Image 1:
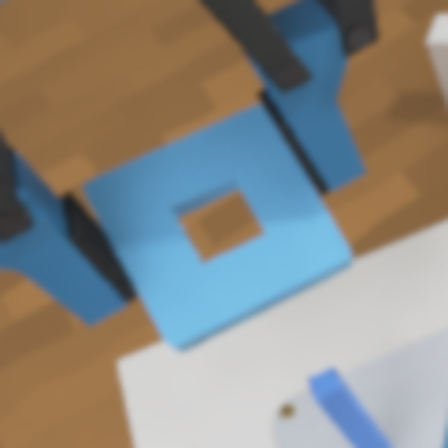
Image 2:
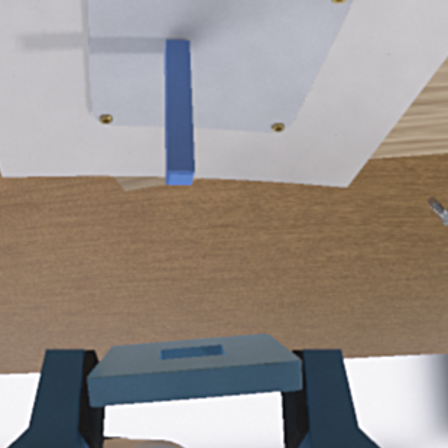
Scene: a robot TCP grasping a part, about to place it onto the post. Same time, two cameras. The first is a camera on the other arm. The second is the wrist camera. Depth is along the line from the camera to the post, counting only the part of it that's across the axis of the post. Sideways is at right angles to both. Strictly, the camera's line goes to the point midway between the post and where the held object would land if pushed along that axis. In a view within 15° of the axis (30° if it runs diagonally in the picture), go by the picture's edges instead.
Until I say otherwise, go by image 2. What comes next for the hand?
Swing the part's tail end 2.9° left and 21.3° towards the camera, pivoting on its leading end. Roll it 7.1° clockwise, as seen from its tail end. Move the part 0.012 m away from the camera. Then slide it straight on.
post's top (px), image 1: (323, 382)
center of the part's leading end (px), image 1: (224, 230)
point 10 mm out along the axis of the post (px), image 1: (309, 363)
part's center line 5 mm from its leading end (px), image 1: (219, 222)
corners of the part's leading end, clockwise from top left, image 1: (89, 195), (268, 113), (357, 265), (178, 356)
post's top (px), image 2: (180, 179)
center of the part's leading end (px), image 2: (192, 351)
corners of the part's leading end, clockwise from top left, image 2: (111, 345), (268, 333), (303, 360), (85, 377)
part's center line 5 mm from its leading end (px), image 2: (193, 373)
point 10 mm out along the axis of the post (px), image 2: (181, 211)
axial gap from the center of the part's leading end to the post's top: 0.051 m
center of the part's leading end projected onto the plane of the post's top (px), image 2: (185, 155)
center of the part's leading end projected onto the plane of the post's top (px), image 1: (310, 345)
